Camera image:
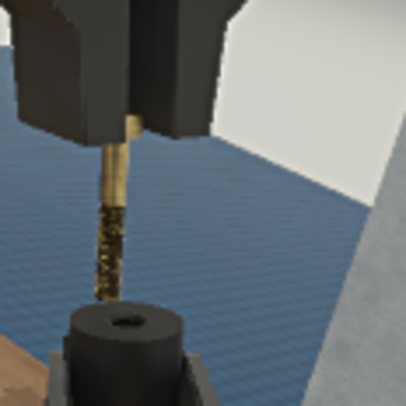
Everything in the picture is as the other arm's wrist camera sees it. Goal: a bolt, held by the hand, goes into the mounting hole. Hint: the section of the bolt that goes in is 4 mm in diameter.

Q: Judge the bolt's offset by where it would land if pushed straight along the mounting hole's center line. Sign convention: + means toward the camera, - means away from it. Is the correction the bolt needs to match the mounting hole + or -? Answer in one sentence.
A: The correction is +.
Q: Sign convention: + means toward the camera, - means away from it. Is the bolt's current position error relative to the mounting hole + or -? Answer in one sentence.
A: The error is -.
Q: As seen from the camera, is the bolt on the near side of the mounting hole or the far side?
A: far
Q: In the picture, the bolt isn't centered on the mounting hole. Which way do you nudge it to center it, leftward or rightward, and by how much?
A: Rightward, 3.0 mm
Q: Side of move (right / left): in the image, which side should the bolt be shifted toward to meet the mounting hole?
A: Right
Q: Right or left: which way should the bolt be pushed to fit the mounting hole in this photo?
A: It should be pushed to the right.
